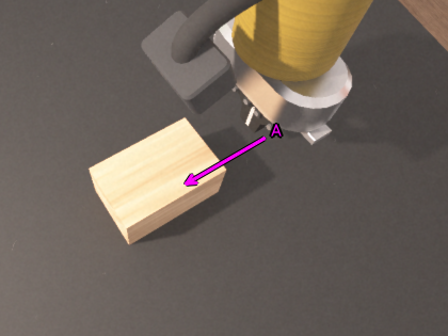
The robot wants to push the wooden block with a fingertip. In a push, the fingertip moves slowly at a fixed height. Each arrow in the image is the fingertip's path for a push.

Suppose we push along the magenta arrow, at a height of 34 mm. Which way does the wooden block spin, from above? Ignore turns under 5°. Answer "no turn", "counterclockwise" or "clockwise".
clockwise

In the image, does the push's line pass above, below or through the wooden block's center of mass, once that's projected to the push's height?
Below it

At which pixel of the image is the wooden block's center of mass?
(157, 180)

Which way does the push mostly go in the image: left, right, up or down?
left

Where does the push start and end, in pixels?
From (264, 138) to (186, 183)
